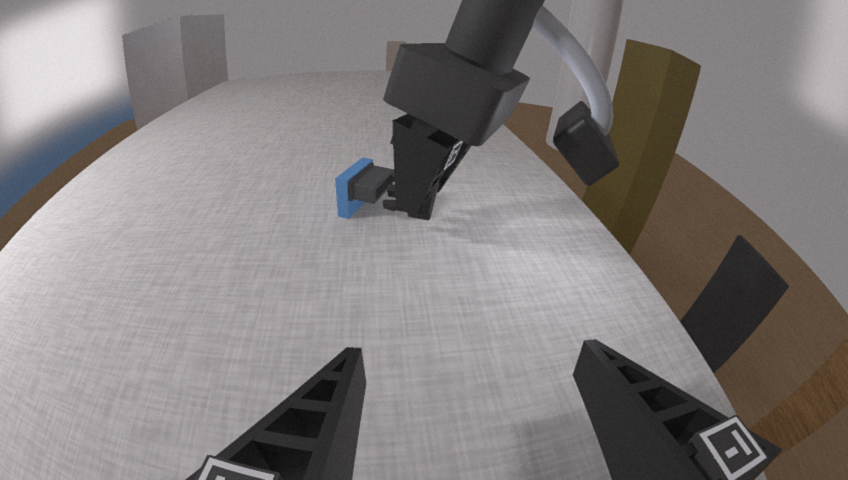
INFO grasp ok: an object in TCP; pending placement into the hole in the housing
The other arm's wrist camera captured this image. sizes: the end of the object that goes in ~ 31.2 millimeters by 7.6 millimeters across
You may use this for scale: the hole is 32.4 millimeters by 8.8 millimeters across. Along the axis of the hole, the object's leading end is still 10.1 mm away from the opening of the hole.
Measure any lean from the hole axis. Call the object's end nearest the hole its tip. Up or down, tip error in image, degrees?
Down 3°
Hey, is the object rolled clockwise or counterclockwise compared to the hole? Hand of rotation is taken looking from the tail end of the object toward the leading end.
Counterclockwise
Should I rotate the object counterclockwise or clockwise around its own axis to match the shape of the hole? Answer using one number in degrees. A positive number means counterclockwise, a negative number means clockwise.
-24
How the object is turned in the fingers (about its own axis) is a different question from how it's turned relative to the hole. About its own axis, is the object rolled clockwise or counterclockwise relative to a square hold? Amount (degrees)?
Counterclockwise, 24 degrees
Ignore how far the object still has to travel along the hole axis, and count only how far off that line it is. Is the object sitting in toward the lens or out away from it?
in
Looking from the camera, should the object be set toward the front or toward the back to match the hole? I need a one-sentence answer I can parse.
It should be set toward the back.
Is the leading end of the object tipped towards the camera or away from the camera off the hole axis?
Towards
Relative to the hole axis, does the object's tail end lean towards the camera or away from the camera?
Away
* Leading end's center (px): [388, 190]
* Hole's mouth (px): [384, 185]
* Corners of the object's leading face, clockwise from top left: [393, 172], [393, 179], [383, 208], [382, 202]
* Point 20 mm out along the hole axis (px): [408, 191]
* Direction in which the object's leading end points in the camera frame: [-0.98, -0.19, 0.11]
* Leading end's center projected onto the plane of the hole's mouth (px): [375, 187]
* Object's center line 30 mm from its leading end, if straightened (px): [427, 199]
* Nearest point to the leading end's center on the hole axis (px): [396, 188]
